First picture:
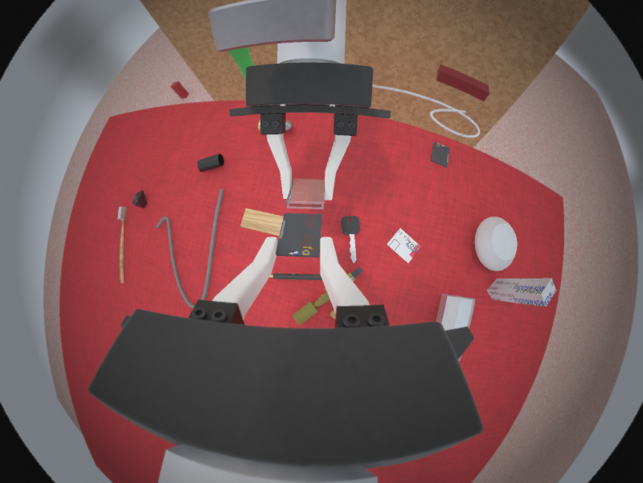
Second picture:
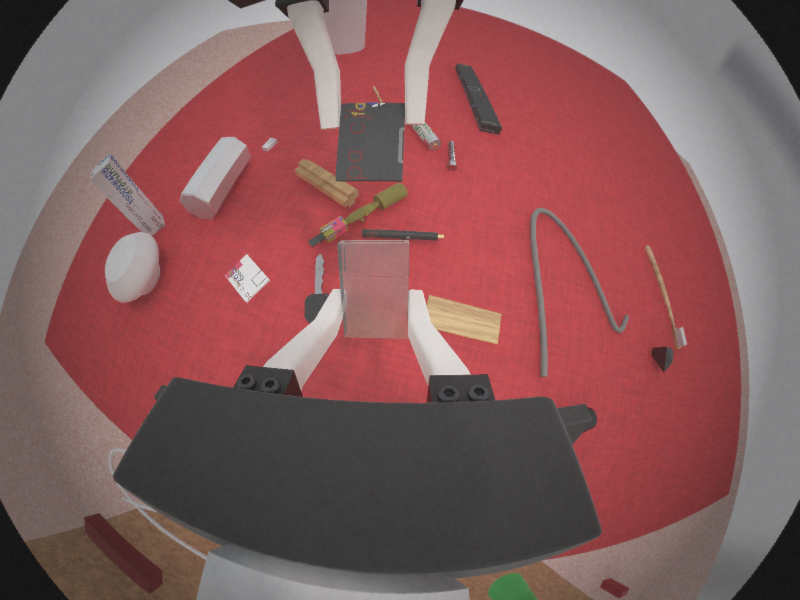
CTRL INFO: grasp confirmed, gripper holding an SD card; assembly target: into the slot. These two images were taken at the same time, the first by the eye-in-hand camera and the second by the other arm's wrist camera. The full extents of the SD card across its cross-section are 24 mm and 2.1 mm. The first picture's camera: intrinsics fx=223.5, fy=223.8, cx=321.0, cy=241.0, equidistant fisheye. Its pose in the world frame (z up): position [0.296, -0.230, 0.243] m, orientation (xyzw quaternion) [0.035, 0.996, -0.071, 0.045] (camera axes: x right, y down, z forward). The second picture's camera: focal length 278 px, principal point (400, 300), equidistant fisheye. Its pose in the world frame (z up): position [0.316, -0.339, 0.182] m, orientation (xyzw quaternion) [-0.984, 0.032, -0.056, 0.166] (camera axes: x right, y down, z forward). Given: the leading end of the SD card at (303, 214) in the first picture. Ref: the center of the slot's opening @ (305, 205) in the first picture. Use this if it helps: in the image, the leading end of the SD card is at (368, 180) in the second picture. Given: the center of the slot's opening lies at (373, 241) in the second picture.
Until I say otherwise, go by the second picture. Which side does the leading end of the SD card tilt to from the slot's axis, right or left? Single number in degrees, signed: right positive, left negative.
-2.8
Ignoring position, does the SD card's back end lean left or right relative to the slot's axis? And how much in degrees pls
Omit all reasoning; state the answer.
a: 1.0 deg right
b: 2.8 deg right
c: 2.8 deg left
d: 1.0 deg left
b
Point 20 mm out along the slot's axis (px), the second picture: (373, 191)
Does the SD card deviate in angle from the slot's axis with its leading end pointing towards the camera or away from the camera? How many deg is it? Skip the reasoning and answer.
12.3 deg towards
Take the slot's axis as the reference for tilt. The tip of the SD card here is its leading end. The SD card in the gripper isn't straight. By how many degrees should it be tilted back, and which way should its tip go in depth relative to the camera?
12.3°, tip away from the camera
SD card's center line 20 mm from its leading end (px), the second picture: (371, 130)
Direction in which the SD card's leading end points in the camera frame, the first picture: [0.05, -0.78, 0.62]
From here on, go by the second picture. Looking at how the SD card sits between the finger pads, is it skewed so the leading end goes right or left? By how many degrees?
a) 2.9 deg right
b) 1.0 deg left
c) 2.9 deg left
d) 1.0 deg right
c
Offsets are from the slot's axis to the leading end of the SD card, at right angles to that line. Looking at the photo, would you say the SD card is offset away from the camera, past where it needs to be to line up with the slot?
No
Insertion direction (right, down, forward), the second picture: [-0.01, 0.91, 0.40]
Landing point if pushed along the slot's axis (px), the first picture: (306, 196)
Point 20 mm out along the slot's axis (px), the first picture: (302, 220)
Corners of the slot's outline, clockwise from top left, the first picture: (288, 203), (321, 204), (321, 207), (288, 206)
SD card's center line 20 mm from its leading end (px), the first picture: (299, 238)
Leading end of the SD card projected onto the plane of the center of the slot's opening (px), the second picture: (369, 245)
